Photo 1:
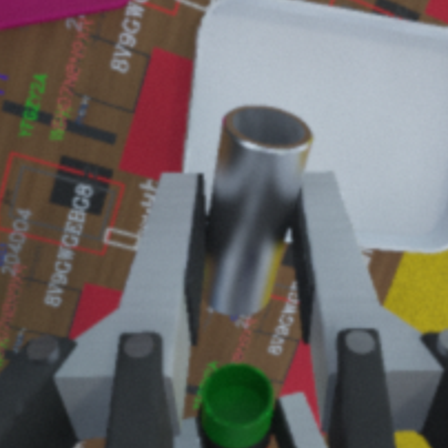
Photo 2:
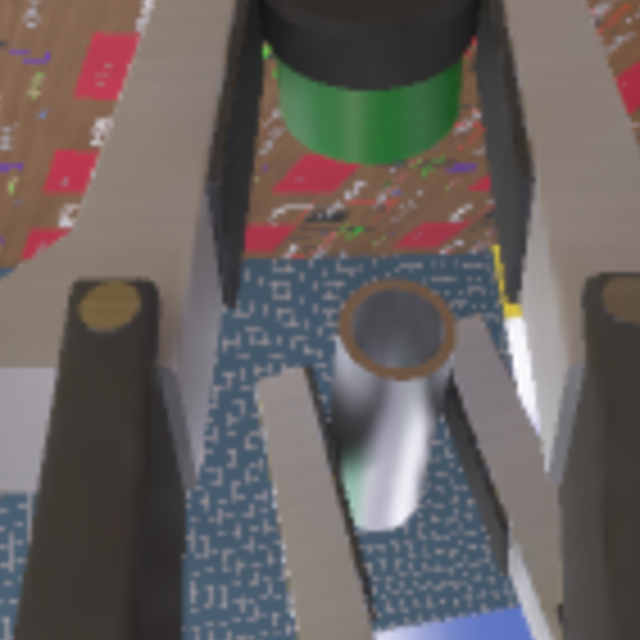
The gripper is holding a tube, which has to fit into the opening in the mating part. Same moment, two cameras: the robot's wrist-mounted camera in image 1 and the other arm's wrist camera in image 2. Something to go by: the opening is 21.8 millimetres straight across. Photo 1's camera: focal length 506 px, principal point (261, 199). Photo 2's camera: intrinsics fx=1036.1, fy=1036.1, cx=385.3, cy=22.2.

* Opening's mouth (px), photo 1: (238, 393)
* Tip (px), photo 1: (234, 287)
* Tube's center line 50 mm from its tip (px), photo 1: (268, 128)
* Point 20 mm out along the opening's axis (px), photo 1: (241, 356)
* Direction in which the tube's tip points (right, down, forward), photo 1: [-0.18, 0.79, 0.59]
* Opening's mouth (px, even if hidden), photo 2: (370, 99)
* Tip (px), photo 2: (397, 327)
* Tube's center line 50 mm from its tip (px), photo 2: (372, 479)
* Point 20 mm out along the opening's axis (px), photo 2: (371, 195)
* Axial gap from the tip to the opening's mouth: 53.2 mm
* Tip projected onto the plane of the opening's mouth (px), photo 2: (402, 101)
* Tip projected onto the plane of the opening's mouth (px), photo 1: (226, 397)
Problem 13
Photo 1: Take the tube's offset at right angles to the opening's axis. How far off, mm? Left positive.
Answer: 4.0 mm
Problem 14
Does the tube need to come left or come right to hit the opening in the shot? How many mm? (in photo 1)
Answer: Right, 4.0 mm
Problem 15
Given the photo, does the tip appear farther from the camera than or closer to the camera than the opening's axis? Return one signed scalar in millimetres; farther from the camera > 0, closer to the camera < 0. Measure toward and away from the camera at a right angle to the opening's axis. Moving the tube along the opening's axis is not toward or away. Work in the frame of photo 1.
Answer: -2.0
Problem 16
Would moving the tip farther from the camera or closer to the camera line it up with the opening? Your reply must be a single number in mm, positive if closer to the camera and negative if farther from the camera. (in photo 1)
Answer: -2.0
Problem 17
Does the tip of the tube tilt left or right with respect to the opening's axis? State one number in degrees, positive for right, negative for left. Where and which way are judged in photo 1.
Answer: -5
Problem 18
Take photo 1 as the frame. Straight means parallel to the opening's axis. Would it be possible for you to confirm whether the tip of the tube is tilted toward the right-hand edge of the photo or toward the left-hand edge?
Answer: It is tilted toward the left-hand edge.
